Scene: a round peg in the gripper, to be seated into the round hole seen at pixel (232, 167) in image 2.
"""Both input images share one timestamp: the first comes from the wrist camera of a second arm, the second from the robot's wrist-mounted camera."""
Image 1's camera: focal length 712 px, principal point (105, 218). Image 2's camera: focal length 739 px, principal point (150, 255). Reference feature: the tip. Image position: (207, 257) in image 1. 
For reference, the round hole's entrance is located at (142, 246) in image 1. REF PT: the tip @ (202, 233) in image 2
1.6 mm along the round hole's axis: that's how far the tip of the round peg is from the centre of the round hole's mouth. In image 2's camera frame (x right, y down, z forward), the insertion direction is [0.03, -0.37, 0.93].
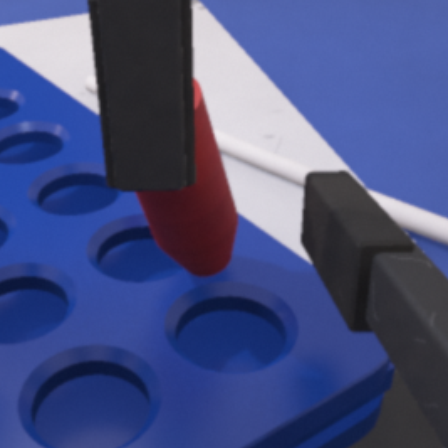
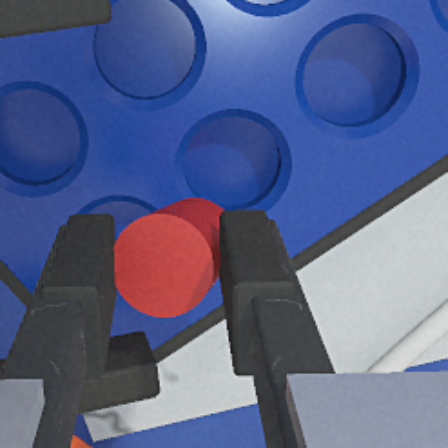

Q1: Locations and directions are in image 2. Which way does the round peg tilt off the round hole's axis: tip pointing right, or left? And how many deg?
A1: 9° right

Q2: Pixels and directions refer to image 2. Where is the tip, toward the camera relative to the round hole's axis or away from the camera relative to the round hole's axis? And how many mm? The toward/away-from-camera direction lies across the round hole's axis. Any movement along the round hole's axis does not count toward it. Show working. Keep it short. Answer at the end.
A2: Image 2: tip at (202, 233), round hole at (232, 167)
Image 1: tip at (207, 257), round hole at (142, 246)
Let g be the gap along the axis, d the offset away from image 2's camera, and s the offset to the right in image 2
s ≈ -8.3 mm
In image 2 it looks 10.8 mm out along the axis: 0.27 g + 0.96 d + 0.1 s = 10.8
In image 1 it looks -3.2 mm out along the axis: 0.8 g + 0.05 d + 0.6 s = -3.2
Solving: g = 1.5 mm, d = 11.7 mm
Answer: 11.7 mm away

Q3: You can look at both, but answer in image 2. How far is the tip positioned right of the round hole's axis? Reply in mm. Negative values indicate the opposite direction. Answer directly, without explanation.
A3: -8.3

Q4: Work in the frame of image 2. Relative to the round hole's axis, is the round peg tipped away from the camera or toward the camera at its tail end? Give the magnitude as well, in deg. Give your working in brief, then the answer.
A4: Tip at (202, 233)
30 mm back along its center line: (172, 256)
If it were straight, that would be at (210, 295)
The difference has a component of 42.0 px toward the camera
At about 5.59 px/mm, that's 42.0 / 5.59 = 7.5 mm
Its tail end leans asin(7.5 / 30) = 14° that way, so its tip points away from the camera
Answer: 14° toward
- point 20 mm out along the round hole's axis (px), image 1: (136, 161)
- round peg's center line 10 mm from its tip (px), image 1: (195, 223)
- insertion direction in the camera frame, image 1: [0.09, 0.82, 0.57]
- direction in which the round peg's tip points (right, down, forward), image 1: [0.32, 0.66, 0.67]
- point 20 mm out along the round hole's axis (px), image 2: (241, 198)
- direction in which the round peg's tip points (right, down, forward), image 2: [0.23, -0.16, 0.96]
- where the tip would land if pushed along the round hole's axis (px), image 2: (202, 230)
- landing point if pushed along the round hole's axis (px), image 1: (207, 263)
